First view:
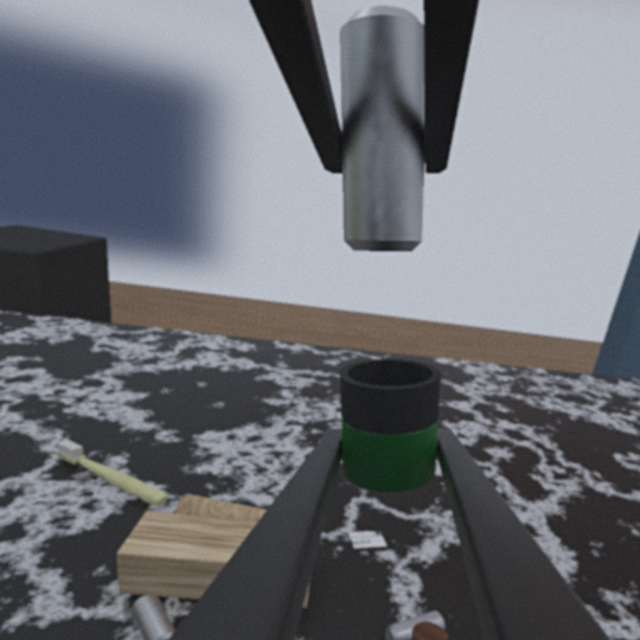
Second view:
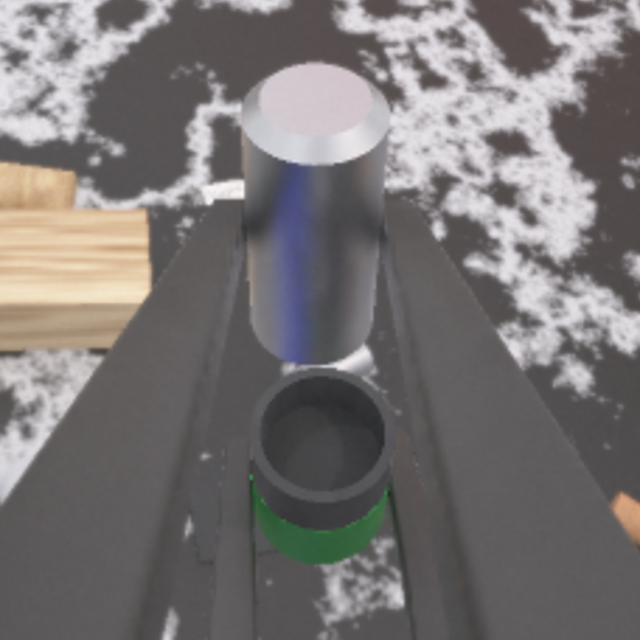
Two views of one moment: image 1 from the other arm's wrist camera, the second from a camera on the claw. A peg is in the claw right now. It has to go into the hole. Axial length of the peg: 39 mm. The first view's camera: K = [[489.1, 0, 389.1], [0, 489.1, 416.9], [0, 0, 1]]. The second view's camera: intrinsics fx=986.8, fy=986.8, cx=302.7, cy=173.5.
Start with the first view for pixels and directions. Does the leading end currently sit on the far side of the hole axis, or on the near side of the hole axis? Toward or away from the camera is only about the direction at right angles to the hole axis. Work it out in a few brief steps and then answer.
The first view: leading end at [382, 251], hole at [390, 372]
The second view: leading end at [311, 324], hole at [322, 431]
Let g be the gap along the axis, d the offset away from the first view's camera, and s the offset to the right in the first view
s ≈ -1.7 mm
In the first view it looks 24.5 mm out along the axis: 0.95 g + 0.3 d = 24.5
In the second view it looks 13.5 mm out along the axis: 0.46 g + 0.88 d + 0.12 s = 13.5
Solving: g = 25.0 mm, d = 2.5 mm
Answer: Far side
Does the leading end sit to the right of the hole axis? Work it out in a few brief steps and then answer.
Leading end at [382, 251], hole at [390, 372]
Gap along the axis ≈ 24.8 mm
Pushed straight in, it lands at [382, 368]
Its miss has a component of 7.8 px left
Scale that way ≈ 4.53 px/mm
Offset = 7.8 / 4.53 = 1.7 mm
Answer: No
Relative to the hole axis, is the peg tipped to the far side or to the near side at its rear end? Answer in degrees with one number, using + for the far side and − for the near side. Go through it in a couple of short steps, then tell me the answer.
If it were straight, the peg would be seen about 86° from end-on
It's seen about 90° from end-on
Its rear end leans 90 - 86 = 4° to the far side, so its leading end points to the near side
Answer: 4
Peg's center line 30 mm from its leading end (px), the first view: [383, 78]
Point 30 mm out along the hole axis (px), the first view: [391, 224]
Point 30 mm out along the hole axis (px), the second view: [327, 318]
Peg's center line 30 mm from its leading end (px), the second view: [314, 159]
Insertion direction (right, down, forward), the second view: [-0.01, 0.67, 0.74]
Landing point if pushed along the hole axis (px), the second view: [309, 416]
